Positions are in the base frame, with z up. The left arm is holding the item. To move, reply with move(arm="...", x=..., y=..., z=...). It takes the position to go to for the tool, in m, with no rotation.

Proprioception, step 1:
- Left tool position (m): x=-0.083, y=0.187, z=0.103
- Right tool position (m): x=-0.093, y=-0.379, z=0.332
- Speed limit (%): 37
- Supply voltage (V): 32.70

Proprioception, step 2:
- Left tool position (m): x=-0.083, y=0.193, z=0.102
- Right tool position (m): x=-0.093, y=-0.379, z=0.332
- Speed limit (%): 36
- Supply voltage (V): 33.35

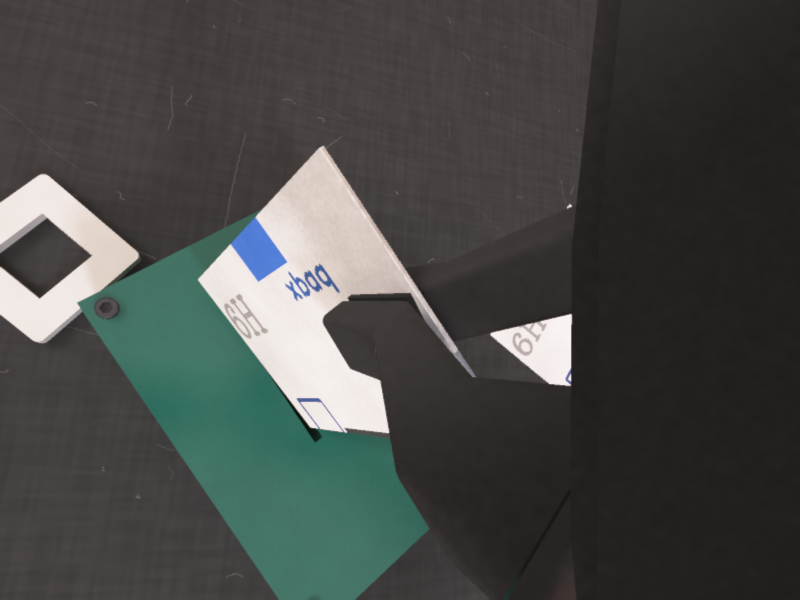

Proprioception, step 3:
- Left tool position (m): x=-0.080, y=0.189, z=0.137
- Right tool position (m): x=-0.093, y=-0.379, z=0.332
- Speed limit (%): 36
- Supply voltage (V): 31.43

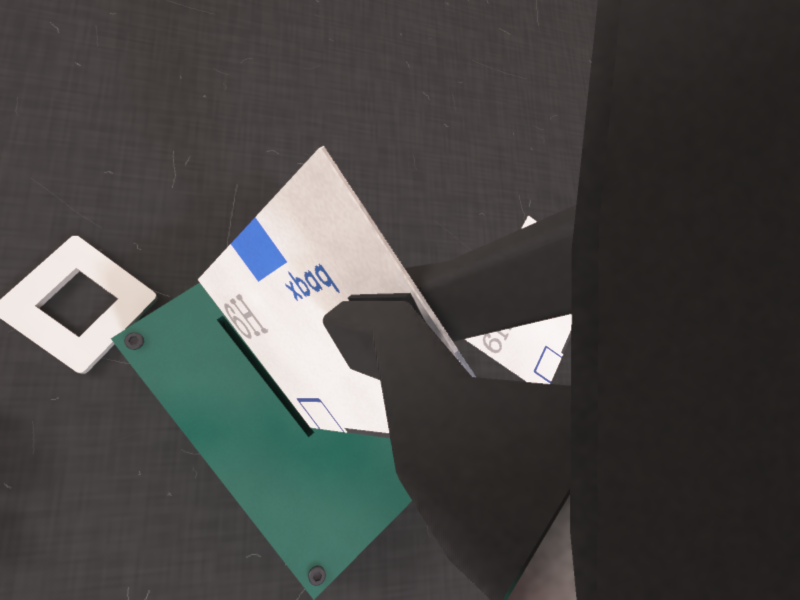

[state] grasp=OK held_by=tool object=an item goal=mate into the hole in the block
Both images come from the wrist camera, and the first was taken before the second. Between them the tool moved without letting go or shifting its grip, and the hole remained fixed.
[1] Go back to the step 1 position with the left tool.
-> move(arm="left", x=-0.083, y=0.187, z=0.103)
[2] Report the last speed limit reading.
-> 36%
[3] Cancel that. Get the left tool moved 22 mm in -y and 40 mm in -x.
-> move(arm="left", x=-0.120, y=0.167, z=0.137)
